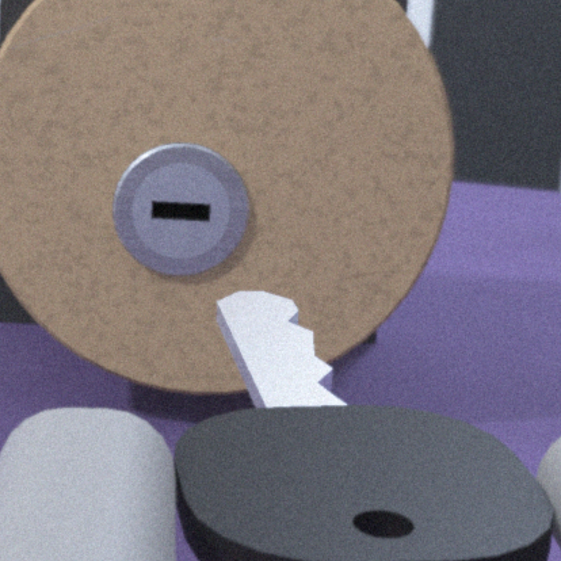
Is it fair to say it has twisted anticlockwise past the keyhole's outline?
Yes

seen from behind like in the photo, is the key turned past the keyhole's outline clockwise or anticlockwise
anticlockwise

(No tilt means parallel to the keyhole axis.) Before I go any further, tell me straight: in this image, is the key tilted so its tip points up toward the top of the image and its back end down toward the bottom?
Yes

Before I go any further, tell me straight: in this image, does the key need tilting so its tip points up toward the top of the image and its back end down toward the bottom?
No

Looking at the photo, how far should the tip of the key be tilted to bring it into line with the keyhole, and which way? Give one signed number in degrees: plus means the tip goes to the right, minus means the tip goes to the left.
5°

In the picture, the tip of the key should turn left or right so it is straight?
right

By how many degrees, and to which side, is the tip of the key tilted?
5° to the left

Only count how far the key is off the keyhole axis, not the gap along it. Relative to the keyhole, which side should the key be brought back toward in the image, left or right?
Left

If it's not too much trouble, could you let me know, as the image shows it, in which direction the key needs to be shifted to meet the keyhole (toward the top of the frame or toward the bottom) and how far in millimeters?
Toward the bottom of the frame, 3.0 mm
